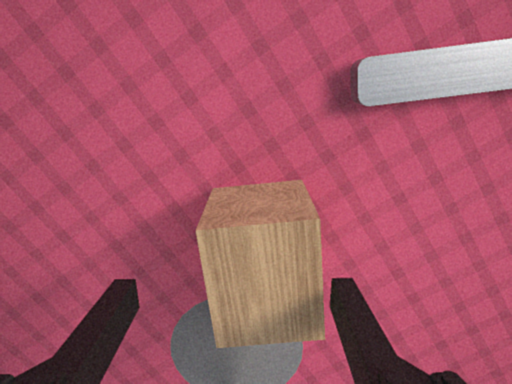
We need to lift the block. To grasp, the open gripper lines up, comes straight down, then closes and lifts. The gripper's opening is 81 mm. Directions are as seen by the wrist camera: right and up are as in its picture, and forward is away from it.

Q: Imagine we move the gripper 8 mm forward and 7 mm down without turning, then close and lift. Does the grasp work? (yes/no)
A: yes

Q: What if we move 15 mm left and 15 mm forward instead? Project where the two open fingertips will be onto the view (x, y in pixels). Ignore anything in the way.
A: (116, 283) and (290, 282)

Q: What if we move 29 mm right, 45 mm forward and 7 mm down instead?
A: (218, 280) and (363, 279)

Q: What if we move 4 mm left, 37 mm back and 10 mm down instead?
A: (82, 361) and (345, 360)
